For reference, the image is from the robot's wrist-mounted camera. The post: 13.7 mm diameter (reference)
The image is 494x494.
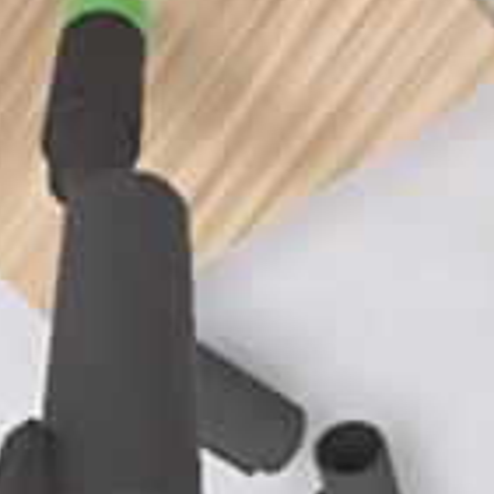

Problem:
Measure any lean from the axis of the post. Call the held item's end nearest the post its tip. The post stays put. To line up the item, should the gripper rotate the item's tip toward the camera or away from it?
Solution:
Rotate the tip 2° toward the camera.
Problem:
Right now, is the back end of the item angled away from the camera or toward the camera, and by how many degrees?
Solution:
Toward the camera, 2 degrees
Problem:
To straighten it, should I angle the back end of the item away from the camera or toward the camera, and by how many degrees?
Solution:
Away from the camera, 2 degrees
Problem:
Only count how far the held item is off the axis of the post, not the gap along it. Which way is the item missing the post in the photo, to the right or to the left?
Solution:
It's missing it to the right.
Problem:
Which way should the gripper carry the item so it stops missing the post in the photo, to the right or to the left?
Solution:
It should carry it to the left.
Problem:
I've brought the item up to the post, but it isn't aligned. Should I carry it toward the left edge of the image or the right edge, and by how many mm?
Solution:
The left edge, 6.5 mm
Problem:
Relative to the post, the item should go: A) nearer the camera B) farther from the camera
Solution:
B
